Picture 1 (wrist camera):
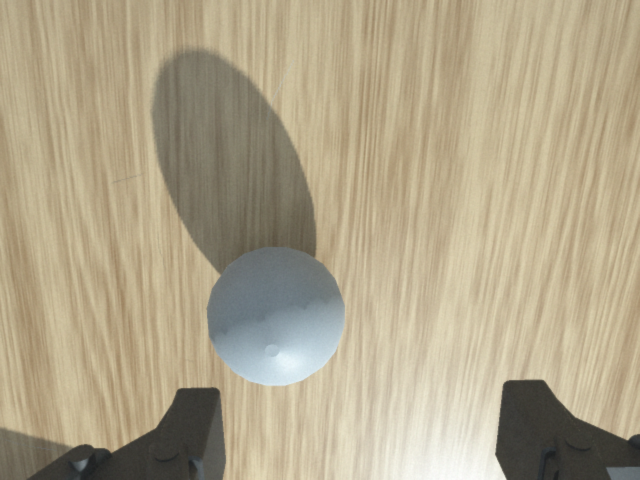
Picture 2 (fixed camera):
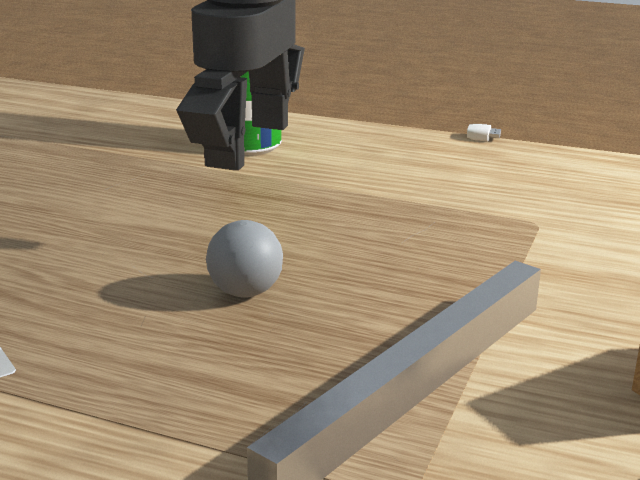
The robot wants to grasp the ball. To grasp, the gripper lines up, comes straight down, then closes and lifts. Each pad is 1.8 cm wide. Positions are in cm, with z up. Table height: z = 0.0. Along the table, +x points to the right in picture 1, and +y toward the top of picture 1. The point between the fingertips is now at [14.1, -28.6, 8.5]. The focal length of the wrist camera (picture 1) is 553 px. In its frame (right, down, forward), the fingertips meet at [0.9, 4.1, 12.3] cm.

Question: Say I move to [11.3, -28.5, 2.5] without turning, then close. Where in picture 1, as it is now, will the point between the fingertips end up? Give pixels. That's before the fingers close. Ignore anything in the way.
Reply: [259, 300]

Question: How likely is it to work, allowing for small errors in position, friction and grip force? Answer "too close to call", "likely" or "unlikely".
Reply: likely
